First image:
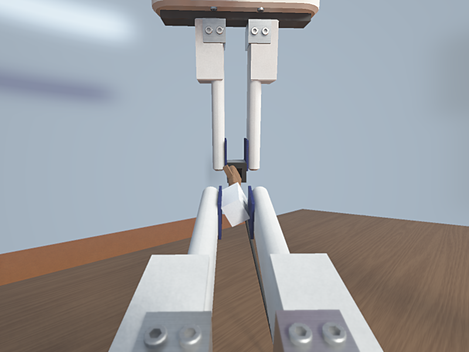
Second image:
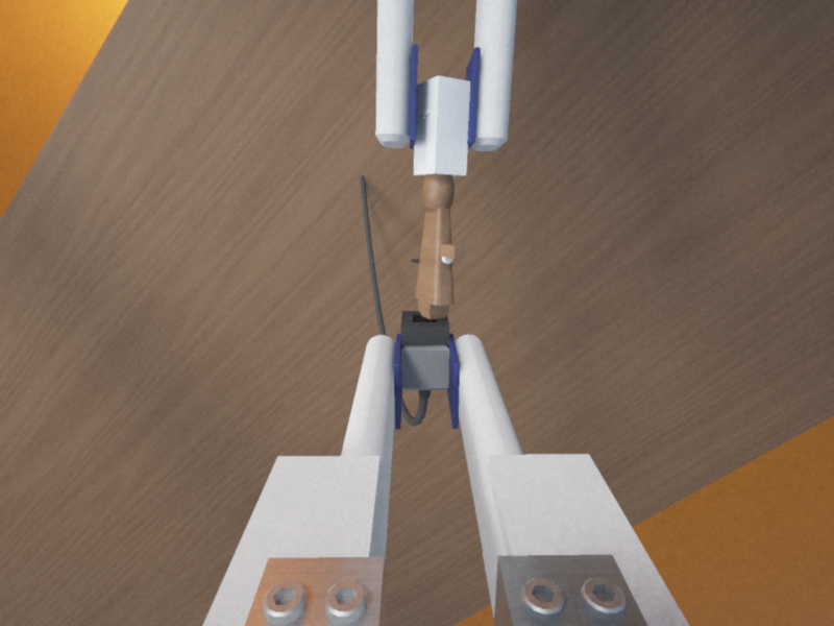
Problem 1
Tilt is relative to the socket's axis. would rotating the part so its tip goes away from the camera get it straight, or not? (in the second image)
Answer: yes
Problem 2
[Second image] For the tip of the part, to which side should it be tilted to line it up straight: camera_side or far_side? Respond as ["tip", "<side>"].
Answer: ["tip", "far_side"]
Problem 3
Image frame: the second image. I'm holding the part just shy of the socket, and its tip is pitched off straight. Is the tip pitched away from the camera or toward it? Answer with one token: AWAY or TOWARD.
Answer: TOWARD
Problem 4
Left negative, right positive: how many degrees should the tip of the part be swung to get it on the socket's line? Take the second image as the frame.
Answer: 1.9°
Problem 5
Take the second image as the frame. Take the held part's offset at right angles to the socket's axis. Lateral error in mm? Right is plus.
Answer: 3.0 mm
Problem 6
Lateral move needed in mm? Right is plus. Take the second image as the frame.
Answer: -3.0 mm
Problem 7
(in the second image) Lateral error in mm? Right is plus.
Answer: 3.0 mm
